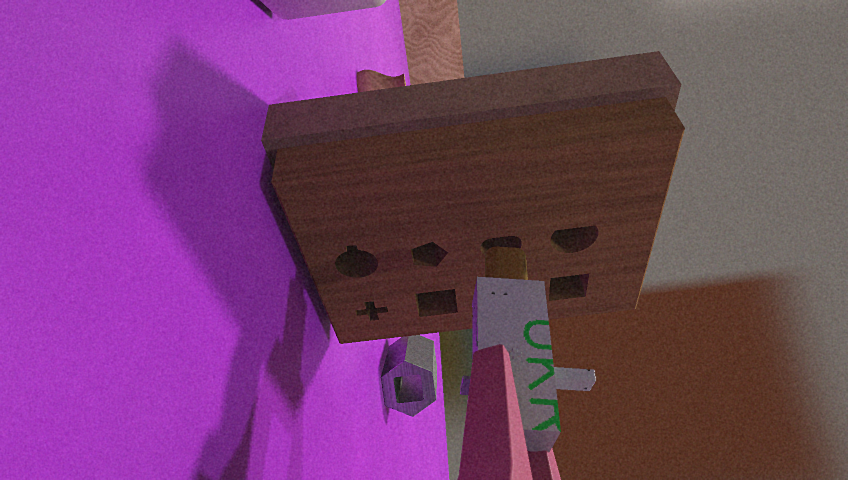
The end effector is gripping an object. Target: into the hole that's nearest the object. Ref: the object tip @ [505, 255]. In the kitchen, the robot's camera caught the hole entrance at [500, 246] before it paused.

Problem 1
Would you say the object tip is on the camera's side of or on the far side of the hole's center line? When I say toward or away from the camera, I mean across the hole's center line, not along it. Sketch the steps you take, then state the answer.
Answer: Tip at [505, 255], hole at [500, 246]
Gap along the axis ≈ 6.5 mm
Pushed straight in, it lands at [500, 235]
Its miss has a component of 10.4 px towards the camera
Scale that way ≈ 2.61 px/mm
Offset = 10.4 / 2.61 = 4.0 mm
Answer: Camera's side
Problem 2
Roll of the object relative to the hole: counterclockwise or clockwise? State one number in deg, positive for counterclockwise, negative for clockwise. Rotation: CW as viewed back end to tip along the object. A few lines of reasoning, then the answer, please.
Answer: Across its tip, its midline runs from [485, 253] to [524, 256]
Matched to the hole, that would run from [485, 255] to [524, 254]
So it's rolled about 9° clockwise
Answer: -9
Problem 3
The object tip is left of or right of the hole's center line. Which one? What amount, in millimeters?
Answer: Right, 0.5 mm
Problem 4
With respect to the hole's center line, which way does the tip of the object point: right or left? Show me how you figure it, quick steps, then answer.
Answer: Tip at [505, 255]
20 mm back along its center line: [509, 325]
If it were straight, that would be at [519, 323]
The difference has a component of 10.6 px left
At about 4.6 px/mm, that's 10.6 / 4.6 = 2.3 mm
Its back end leans asin(2.3 / 20) = 7° that way, so its tip points right
Answer: Right
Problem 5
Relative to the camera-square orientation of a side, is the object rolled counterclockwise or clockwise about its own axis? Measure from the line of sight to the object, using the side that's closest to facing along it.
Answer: Clockwise
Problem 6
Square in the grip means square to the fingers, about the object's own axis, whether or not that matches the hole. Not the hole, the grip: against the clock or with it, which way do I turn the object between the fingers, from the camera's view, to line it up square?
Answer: against
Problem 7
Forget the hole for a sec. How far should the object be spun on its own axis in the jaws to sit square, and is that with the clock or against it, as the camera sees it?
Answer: 29 degrees against the clock
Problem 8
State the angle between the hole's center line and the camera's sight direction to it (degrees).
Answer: 49°
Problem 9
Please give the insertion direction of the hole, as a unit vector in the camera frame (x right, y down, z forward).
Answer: [-0.06, -0.73, 0.68]
